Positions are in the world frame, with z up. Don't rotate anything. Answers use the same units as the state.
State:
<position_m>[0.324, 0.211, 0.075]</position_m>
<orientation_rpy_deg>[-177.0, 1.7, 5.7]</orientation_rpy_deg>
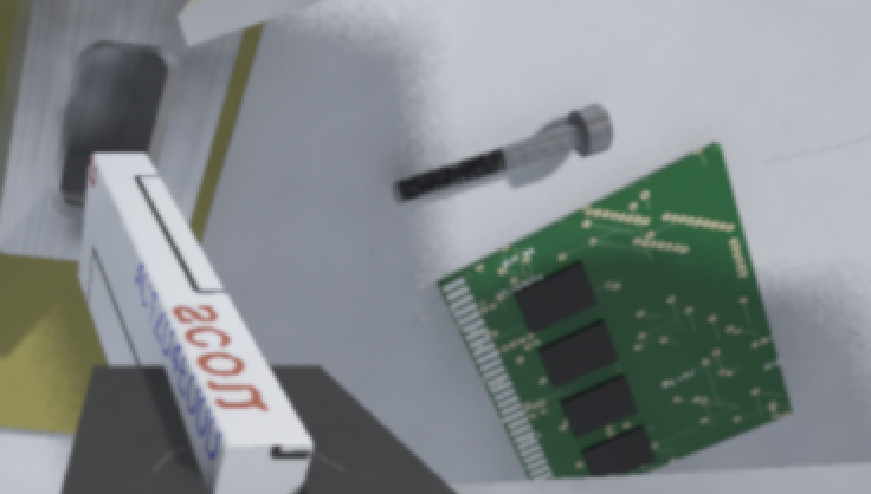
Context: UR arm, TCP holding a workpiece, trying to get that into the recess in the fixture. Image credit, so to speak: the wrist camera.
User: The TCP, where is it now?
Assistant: [0.324, 0.211, 0.075]
